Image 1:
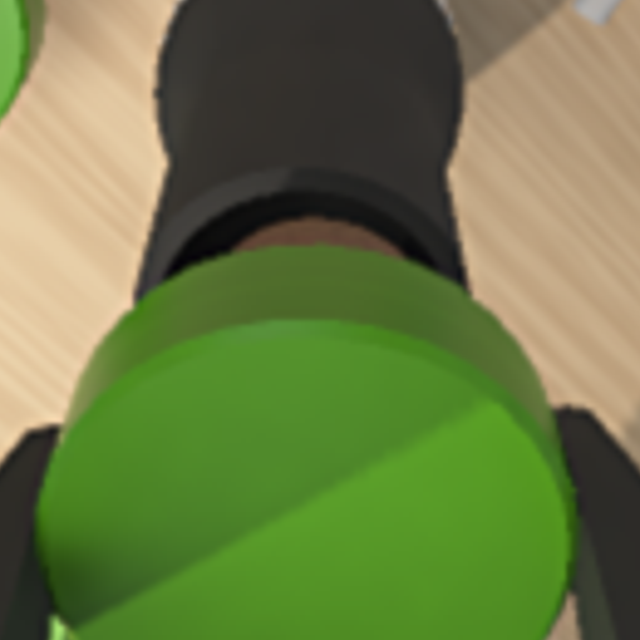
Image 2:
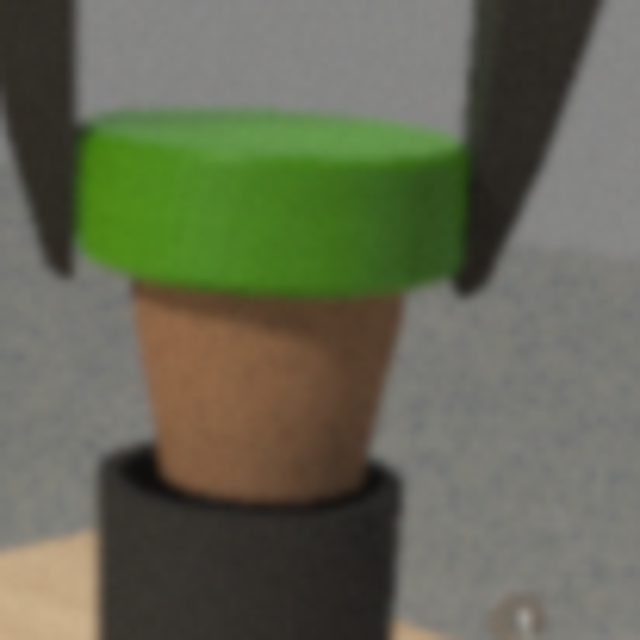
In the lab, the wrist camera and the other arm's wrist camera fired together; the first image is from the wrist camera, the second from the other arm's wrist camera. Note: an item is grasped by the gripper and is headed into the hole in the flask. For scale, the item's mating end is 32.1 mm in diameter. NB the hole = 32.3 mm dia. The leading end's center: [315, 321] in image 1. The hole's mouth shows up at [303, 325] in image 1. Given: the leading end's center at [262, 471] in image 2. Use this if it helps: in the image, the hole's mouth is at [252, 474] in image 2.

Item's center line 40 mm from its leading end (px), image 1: [307, 560]
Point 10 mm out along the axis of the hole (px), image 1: [301, 373]
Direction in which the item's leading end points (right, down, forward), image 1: [0.00, -0.44, 0.90]
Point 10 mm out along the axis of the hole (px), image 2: [255, 393]
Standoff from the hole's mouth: 0.3 mm
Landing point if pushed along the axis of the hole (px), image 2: [262, 473]
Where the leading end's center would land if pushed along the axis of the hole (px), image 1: [315, 320]
